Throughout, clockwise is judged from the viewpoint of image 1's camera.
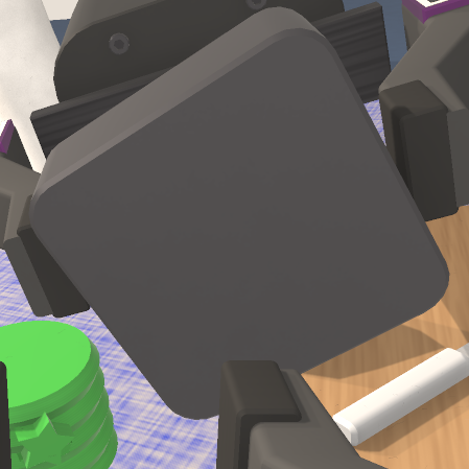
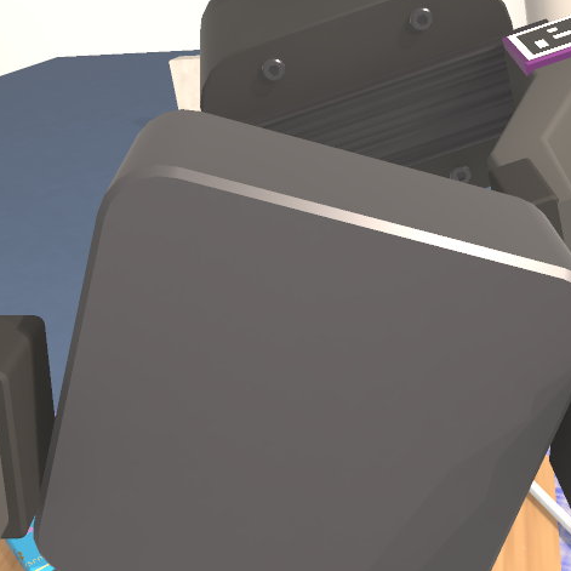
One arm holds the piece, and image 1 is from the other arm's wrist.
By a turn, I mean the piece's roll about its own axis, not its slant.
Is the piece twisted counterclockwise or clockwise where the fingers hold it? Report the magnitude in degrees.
Counterclockwise, 16°
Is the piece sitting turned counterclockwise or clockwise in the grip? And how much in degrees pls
Counterclockwise, 16°
